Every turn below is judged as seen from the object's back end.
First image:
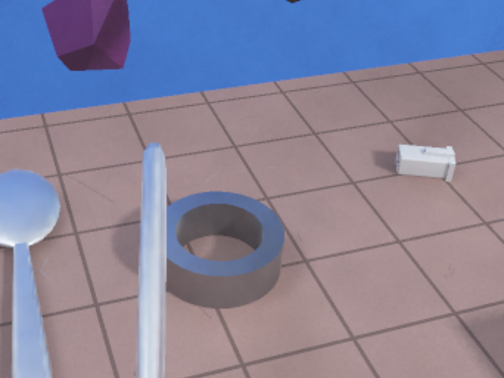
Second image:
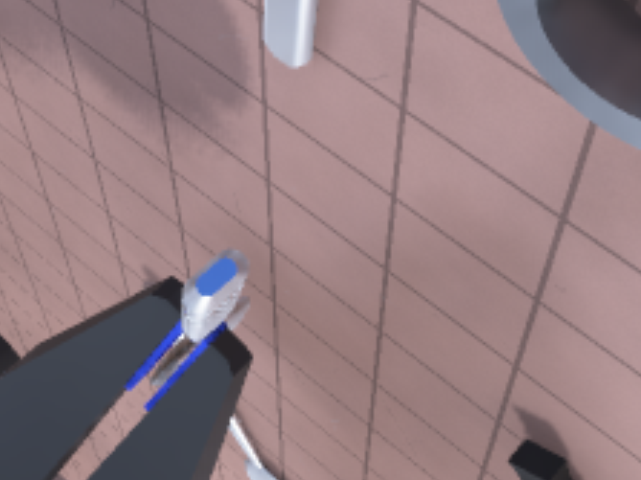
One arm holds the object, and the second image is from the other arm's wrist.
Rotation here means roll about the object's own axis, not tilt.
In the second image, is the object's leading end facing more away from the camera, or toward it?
toward

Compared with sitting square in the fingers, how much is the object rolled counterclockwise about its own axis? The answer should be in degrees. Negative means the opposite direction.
4

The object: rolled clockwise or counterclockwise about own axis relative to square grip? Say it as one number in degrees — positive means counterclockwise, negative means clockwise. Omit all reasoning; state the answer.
4
